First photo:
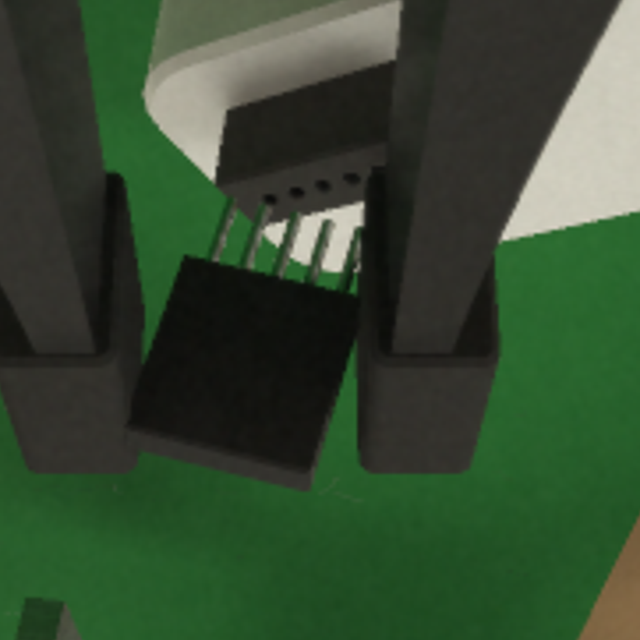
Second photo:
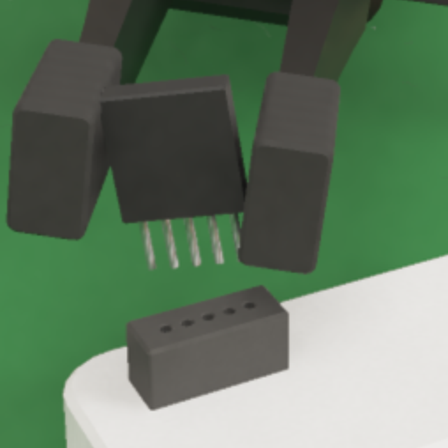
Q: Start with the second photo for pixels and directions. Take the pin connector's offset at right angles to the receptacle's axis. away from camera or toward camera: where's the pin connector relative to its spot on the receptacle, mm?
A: away from camera, 3.0 mm
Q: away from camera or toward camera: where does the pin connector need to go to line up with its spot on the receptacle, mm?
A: toward camera, 3.0 mm
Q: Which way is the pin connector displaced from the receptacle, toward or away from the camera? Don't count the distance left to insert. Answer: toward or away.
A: away
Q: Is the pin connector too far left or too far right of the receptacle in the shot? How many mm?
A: Left, 1.2 mm
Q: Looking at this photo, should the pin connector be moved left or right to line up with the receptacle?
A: It should be moved right.
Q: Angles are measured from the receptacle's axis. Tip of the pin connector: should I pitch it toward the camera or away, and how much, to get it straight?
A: Away, 2°
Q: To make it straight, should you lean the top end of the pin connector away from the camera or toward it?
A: toward
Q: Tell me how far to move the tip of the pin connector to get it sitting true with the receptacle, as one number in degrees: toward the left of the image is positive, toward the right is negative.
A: 8°
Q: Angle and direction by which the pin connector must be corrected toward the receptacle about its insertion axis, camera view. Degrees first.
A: 31° counterclockwise
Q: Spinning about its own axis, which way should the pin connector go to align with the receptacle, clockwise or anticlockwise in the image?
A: It should go anticlockwise.
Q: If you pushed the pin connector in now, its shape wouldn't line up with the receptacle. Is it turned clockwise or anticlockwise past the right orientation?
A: It's turned clockwise past it.
